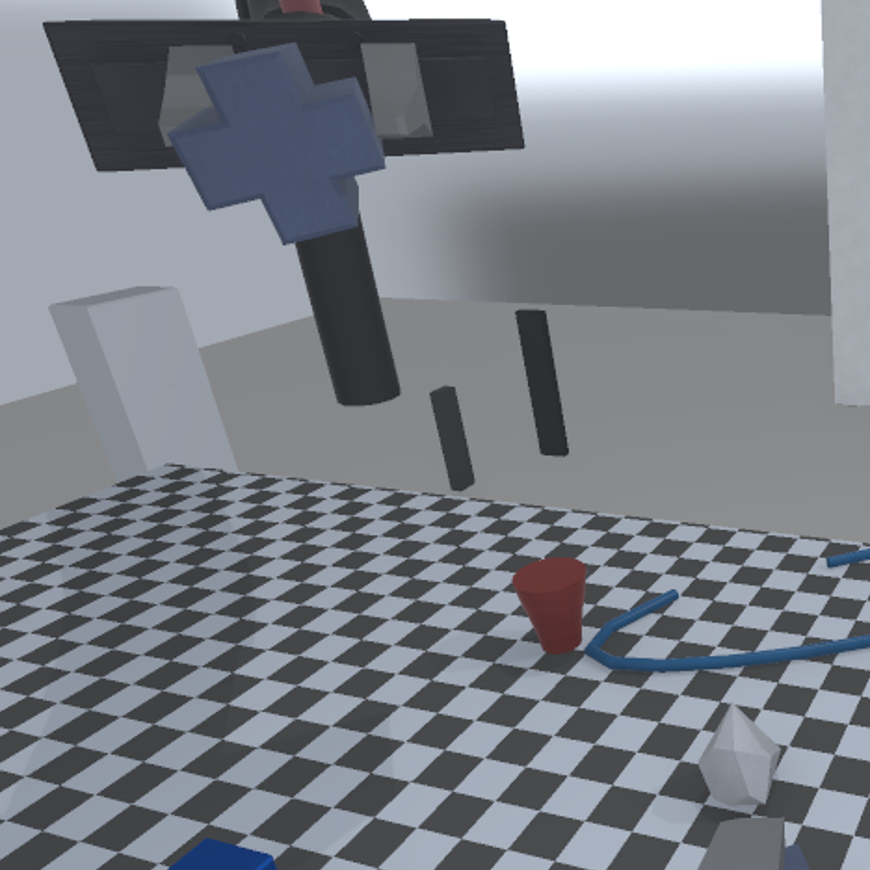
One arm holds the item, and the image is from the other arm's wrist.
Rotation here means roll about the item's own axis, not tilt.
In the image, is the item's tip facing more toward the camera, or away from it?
Toward

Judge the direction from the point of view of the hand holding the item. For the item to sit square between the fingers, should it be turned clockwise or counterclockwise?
Counterclockwise
